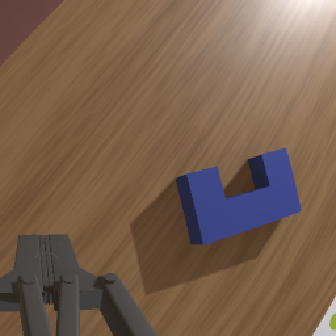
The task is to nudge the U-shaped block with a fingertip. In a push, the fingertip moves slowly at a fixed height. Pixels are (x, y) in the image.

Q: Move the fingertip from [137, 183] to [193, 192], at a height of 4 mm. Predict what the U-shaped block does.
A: It slides along with almost no turn.
